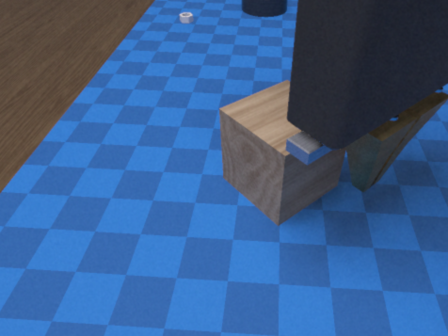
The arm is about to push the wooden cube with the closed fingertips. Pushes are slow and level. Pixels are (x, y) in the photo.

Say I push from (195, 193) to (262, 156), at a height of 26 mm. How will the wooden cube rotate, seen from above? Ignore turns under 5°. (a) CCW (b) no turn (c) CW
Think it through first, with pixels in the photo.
In the photo, it goes mostly right.
The center of mass is at (282, 150). Projected to the push's height, it's at (283, 146).
The push's line passes through the center of mass.
Pushing right, through the center of mass, slides it with almost no turn.
Answer: b
